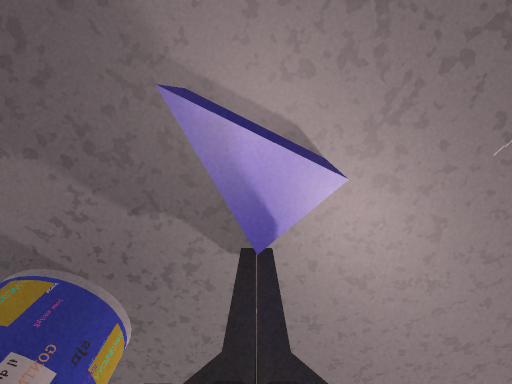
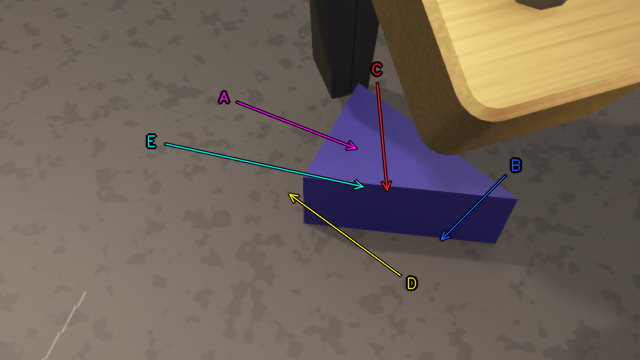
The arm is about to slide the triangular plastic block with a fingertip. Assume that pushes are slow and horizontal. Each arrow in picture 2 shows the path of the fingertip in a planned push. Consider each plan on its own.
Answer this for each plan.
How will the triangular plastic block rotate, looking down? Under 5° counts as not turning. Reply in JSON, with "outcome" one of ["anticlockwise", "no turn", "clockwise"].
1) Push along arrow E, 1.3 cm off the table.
{"outcome": "anticlockwise"}
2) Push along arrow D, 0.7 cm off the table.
{"outcome": "clockwise"}
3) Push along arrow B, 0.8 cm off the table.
{"outcome": "clockwise"}
